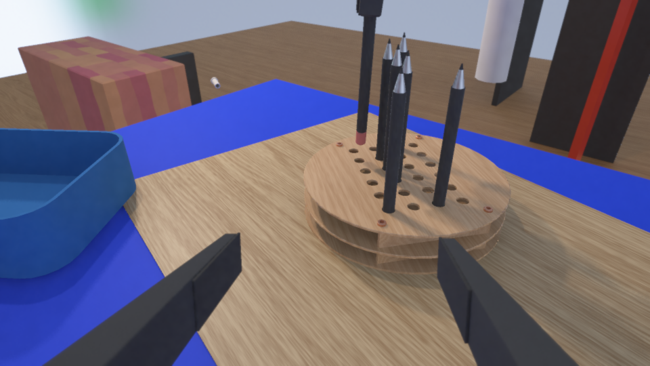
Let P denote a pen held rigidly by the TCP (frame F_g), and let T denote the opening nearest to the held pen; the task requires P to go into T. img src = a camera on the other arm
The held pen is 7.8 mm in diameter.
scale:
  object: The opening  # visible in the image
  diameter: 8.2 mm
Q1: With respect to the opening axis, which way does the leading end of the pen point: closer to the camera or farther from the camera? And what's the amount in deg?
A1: 11.0° farther

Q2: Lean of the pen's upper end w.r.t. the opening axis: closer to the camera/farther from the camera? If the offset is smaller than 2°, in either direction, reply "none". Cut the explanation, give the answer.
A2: closer
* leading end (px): (360, 143)
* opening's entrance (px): (359, 160)
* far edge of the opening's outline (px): (359, 157)
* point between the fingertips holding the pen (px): (367, 14)
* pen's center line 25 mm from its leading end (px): (362, 115)
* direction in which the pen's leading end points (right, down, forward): [0.00, 0.74, 0.67]
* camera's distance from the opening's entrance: 32.2 cm
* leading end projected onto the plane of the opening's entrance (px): (359, 160)
